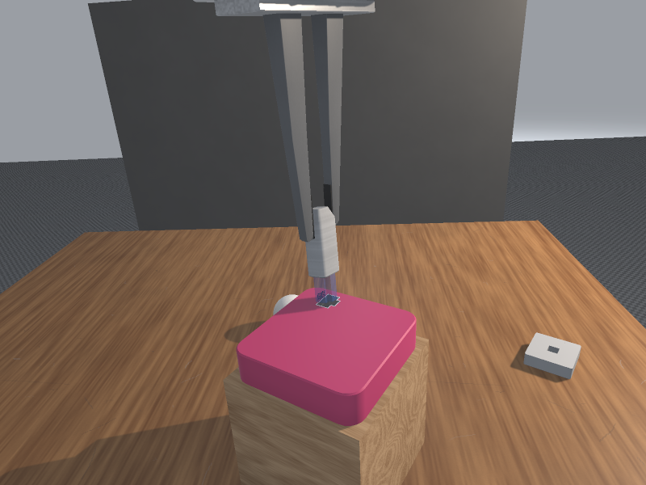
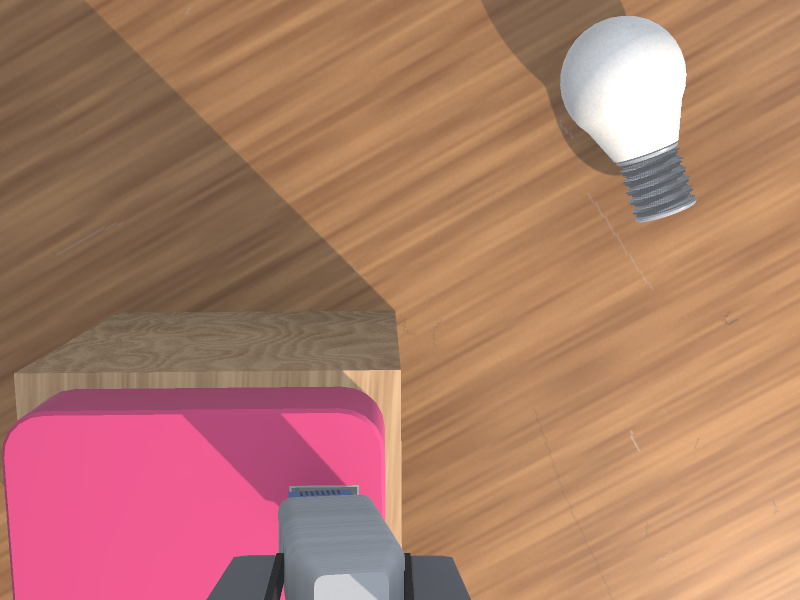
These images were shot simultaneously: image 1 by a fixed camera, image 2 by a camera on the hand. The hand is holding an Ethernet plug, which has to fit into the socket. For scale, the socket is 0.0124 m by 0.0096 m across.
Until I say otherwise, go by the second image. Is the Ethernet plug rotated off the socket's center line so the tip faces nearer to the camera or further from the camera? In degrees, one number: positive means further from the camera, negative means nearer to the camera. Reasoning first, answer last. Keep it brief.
Tip at (319, 507)
30 mm back along its center line: (335, 553)
If it were straight, that would be at (306, 580)
The difference has a component of 30.0 px nearer to the camera
At about 6.04 px/mm, that's 30.0 / 6.04 = 5.0 mm
Its tail end leans asin(5.0 / 30) = 10° that way, so its tip points further from the camera
Final answer: 10
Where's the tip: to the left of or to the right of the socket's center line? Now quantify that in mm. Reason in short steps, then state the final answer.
Tip at (319, 507), socket at (324, 505)
Gap along the axis ≈ 1.4 mm
Pushed straight in, it lands at (319, 504)
Its miss has a component of 5.2 px to the left
Scale that way ≈ 5.26 px/mm
Offset = 5.2 / 5.26 = 1.0 mm
Final answer: Left, 1.0 mm
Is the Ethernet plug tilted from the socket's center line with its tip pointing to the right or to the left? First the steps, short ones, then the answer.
Tip at (319, 507)
30 mm back along its center line: (335, 553)
If it were straight, that would be at (306, 580)
The difference has a component of 24.2 px to the right
At about 6.42 px/mm, that's 24.2 / 6.42 = 3.8 mm
Its tail end leans asin(3.8 / 30) = 7° that way, so its tip points to the left
Final answer: Left
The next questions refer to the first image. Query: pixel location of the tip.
(326, 299)
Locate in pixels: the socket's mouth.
(327, 301)
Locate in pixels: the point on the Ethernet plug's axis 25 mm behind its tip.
(322, 255)
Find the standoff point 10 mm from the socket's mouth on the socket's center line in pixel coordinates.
(327, 285)
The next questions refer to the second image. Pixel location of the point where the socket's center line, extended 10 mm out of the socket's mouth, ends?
(321, 526)
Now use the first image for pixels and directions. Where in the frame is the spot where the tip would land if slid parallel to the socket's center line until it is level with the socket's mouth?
(326, 301)
